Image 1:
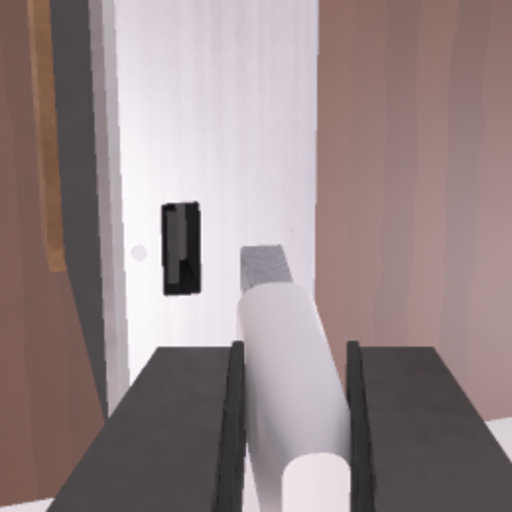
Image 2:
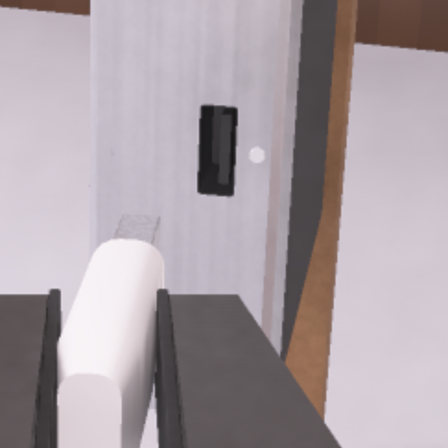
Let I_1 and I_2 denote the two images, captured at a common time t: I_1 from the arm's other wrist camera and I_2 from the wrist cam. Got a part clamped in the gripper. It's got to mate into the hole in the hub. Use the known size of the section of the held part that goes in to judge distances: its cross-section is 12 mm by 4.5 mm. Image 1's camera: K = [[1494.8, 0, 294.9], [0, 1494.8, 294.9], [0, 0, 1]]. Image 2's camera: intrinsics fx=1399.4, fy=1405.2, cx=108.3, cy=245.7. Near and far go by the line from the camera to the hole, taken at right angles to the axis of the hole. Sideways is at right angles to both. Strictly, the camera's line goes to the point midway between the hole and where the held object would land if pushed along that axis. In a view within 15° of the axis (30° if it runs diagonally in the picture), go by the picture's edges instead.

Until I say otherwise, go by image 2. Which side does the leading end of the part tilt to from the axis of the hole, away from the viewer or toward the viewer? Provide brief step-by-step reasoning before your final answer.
If it were straight, the part would be seen about 27° from end-on
It's seen about 22° from end-on
Its back end leans 27 - 22 = 5° toward the viewer, so its leading end points away from the viewer
Answer: Away

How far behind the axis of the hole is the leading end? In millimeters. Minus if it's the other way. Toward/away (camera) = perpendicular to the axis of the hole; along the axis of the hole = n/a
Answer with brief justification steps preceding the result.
Image 2: leading end at (140, 263), hole at (217, 151)
Image 1: leading end at (261, 295), hole at (181, 249)
Let g be the gap along the axis, d the offset away from image 2's camera, and s the offset to the right in image 2
s ≈ -2.3 mm
In image 2 it looks 15.4 mm out along the axis: 0.37 g + 0.93 d + 0.02 s = 15.4
In image 1 it looks 8.0 mm out along the axis: 0.39 g - 0.66 d - 0.64 s = 8.0
Solving: g = 26.8 mm, d = 5.9 mm
Answer: 5.9

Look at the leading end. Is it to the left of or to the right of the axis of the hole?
Left

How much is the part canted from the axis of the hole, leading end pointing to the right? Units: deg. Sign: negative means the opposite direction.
-4
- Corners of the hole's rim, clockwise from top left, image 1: (160, 203), (200, 200), (201, 293), (162, 297)
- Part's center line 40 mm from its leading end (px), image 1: (315, 504)
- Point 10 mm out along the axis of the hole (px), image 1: (194, 279)
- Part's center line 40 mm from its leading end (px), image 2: (90, 425)
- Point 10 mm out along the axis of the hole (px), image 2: (204, 177)
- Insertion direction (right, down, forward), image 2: [0.23, -0.39, 0.89]
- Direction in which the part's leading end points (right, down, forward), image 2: [0.13, -0.35, 0.93]
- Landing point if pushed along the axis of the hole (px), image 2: (182, 181)
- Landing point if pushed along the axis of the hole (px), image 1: (216, 211)

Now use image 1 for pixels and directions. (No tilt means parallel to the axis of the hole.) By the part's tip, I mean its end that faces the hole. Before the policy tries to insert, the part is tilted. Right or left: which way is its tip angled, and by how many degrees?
Right, 6 degrees

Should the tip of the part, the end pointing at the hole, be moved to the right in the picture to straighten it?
No

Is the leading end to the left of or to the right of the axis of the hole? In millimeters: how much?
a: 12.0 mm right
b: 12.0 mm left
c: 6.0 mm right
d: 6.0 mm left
c

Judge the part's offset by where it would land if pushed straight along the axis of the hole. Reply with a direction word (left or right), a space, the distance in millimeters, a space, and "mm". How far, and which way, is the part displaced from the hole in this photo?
right 6.0 mm
